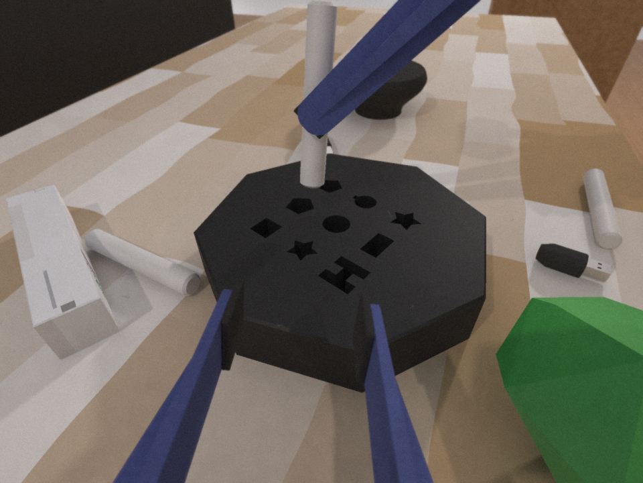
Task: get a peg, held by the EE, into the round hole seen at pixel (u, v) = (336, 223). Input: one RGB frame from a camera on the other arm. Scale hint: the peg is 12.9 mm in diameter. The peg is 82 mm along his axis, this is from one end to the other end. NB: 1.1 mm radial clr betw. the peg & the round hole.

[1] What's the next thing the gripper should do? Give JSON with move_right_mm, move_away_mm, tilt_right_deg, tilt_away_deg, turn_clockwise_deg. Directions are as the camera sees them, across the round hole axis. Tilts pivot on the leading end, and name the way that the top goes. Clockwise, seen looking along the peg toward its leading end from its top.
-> {"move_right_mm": 12.9, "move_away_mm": -11.5, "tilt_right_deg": -4, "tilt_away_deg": -11, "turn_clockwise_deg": 0}
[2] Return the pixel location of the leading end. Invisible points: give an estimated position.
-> (311, 184)
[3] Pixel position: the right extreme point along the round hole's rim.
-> (350, 223)
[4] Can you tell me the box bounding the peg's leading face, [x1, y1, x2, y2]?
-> [302, 181, 321, 188]
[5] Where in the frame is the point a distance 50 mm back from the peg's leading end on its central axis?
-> (317, 83)
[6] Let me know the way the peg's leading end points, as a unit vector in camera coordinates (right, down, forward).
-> [-0.07, 0.87, 0.49]
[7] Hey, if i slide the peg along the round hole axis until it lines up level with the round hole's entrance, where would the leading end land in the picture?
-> (312, 211)
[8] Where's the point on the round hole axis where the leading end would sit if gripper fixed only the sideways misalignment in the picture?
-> (337, 196)
